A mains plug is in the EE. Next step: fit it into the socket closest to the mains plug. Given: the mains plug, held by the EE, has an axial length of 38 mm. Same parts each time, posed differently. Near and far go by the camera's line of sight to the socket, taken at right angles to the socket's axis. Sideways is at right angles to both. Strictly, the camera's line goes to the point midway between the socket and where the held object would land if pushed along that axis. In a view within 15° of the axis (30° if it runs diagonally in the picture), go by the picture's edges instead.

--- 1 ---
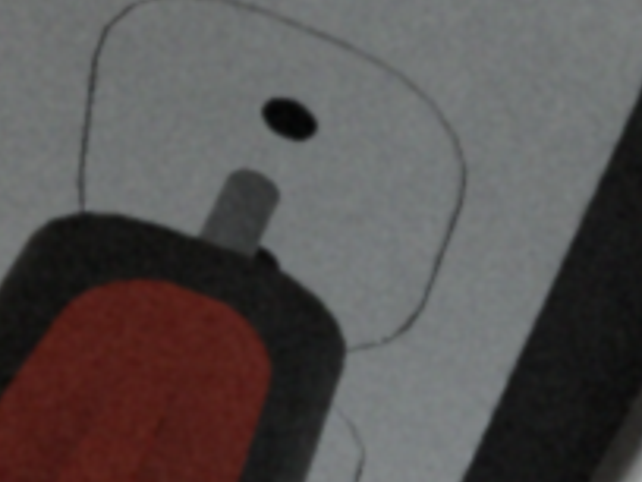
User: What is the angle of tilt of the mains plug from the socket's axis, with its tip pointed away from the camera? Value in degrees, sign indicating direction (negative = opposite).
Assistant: 0
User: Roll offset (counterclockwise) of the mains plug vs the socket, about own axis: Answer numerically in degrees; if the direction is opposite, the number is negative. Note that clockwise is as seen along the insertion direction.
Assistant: 0
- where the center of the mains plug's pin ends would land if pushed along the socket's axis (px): x=269, y=193

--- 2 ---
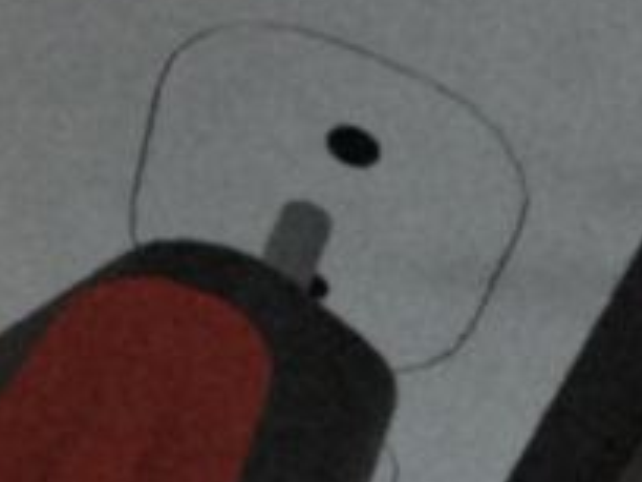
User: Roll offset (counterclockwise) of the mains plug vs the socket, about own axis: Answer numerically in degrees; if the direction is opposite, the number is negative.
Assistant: -27
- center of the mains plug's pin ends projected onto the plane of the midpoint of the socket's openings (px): x=260, y=206

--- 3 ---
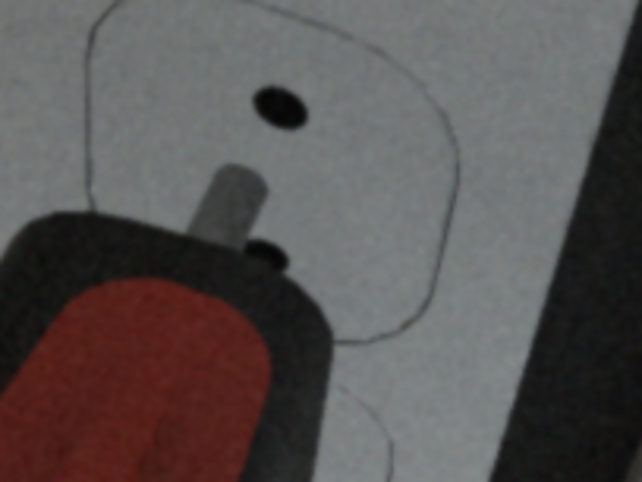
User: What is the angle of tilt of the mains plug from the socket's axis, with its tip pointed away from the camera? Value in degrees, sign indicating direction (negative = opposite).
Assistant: 0
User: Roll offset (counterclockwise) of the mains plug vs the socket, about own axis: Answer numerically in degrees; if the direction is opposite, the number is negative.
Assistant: 0
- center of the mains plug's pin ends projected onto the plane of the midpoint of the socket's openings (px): x=271, y=186

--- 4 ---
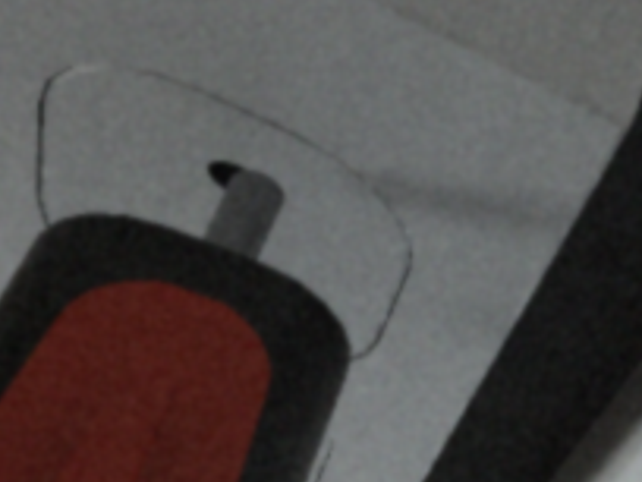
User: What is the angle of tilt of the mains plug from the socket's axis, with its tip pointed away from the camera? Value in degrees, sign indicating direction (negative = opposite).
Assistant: 14
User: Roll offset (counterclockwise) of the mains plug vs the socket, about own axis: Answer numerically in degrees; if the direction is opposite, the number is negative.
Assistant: 0
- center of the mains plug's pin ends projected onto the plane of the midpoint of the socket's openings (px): x=257, y=222

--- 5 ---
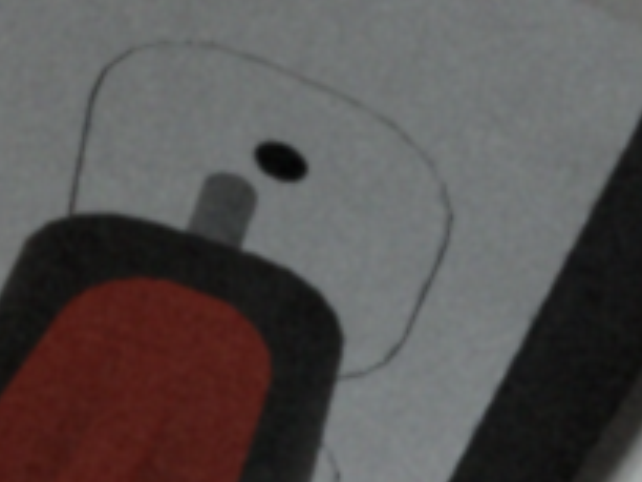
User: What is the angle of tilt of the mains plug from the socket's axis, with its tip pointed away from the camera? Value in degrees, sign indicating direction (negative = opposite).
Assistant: 4
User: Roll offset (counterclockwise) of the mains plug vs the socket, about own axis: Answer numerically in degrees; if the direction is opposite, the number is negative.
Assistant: 1
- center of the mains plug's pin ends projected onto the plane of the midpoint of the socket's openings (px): x=244, y=196

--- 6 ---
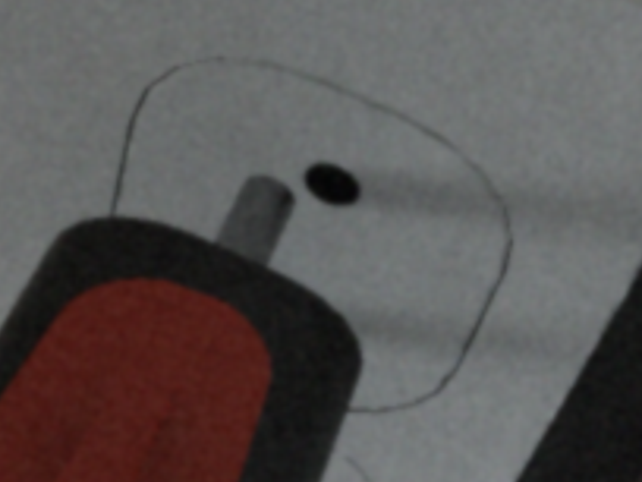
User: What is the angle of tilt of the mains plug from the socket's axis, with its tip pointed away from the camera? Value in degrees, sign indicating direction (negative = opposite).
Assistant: 0
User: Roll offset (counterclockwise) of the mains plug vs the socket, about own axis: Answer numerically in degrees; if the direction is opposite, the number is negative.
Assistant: -6
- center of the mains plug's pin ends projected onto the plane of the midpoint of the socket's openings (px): x=243, y=247

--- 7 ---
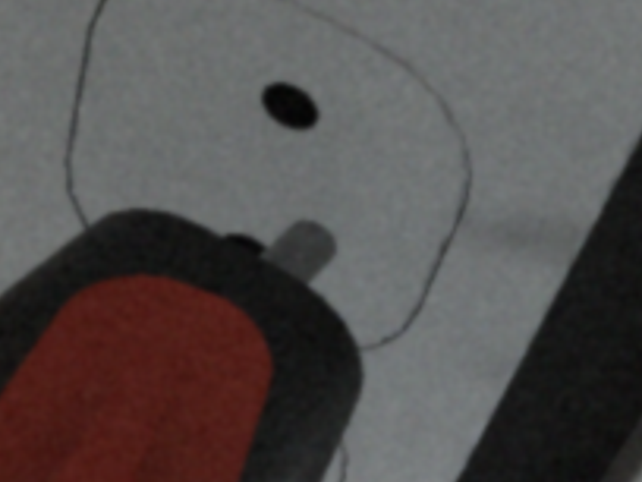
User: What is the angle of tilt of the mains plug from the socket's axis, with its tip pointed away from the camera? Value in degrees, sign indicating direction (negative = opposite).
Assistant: 7
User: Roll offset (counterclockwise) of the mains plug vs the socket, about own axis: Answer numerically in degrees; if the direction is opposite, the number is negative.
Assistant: 0
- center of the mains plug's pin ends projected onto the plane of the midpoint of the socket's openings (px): x=306, y=276

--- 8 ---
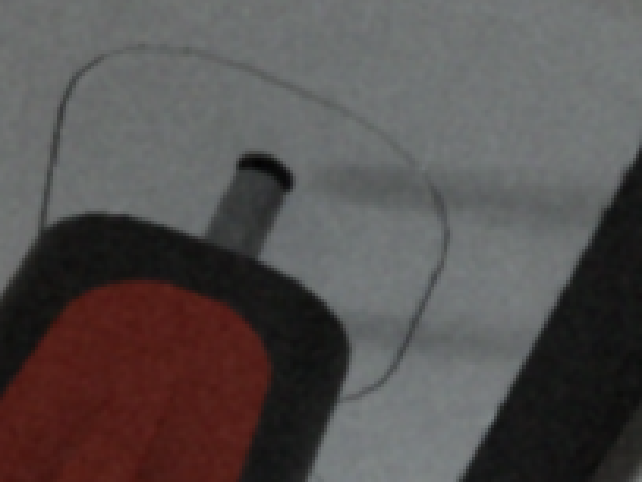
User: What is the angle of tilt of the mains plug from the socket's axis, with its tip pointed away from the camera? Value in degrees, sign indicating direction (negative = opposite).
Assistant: 0
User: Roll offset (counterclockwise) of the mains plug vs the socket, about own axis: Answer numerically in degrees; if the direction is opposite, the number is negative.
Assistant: 0
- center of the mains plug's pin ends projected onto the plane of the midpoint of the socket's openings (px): x=243, y=247
